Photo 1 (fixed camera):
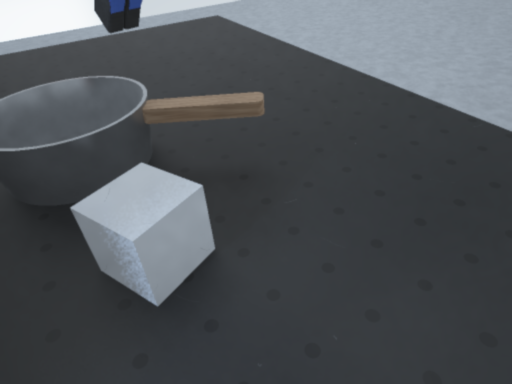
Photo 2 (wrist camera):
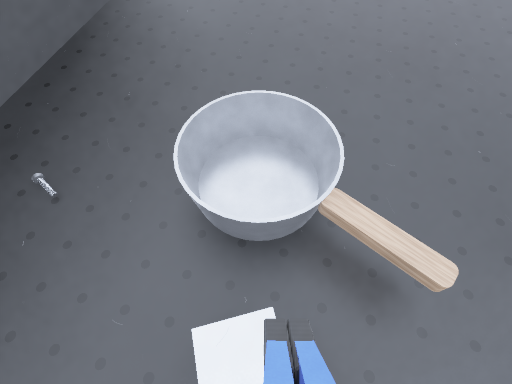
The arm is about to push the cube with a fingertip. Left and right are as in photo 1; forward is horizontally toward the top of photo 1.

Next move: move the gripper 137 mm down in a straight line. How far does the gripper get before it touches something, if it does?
About 91 mm
